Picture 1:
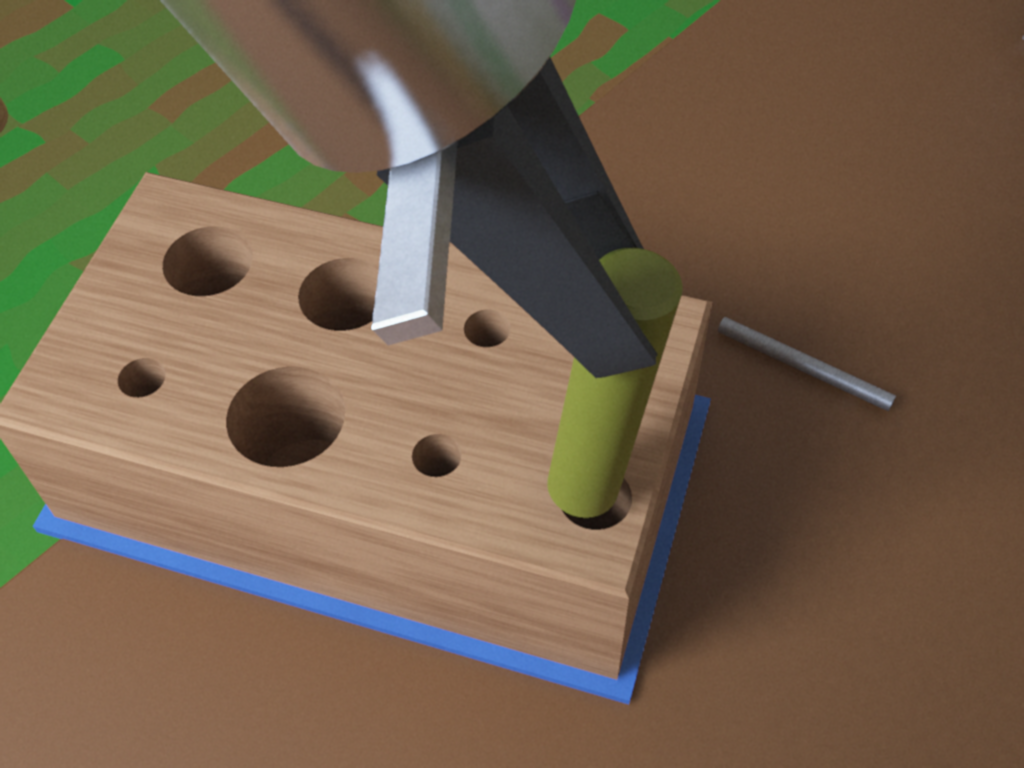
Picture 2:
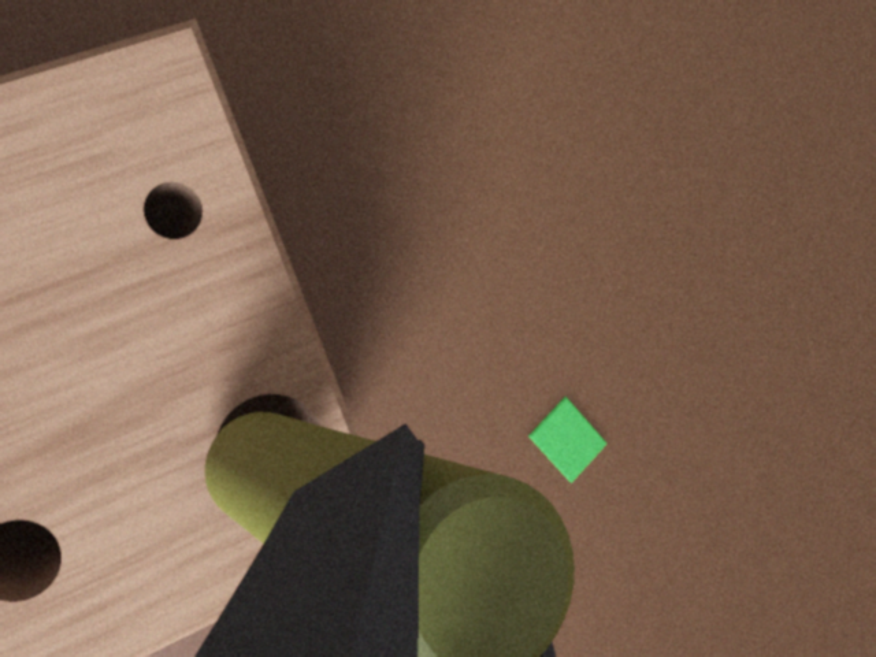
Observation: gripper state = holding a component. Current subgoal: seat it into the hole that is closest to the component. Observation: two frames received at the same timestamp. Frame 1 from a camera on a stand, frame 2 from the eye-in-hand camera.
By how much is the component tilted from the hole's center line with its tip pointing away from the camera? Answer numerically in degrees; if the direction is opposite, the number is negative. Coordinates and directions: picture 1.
-1

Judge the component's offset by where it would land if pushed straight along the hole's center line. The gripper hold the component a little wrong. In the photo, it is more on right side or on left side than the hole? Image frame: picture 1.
Left side

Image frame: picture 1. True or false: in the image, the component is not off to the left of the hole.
False

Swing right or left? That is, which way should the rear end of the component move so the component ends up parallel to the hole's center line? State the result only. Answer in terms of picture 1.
Left

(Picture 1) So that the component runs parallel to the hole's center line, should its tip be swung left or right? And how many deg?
6° right

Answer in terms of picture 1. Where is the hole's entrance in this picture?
[595, 497]

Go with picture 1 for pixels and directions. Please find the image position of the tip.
[582, 488]

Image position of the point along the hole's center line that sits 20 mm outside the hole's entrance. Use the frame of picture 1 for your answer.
[597, 463]

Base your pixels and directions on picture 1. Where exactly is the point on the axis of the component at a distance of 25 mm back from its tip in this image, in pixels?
[593, 445]

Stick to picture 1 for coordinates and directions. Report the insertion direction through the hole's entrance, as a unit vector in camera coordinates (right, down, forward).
[0.03, 0.55, 0.84]

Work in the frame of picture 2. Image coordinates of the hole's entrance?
[270, 448]

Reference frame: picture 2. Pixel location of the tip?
[258, 466]

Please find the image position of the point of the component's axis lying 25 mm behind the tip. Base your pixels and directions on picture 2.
[292, 483]

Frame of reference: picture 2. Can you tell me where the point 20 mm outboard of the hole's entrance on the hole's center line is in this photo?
[288, 467]

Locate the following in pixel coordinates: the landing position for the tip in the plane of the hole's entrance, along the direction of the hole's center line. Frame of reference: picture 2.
[254, 461]

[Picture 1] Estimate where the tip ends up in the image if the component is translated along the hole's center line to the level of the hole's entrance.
[581, 496]
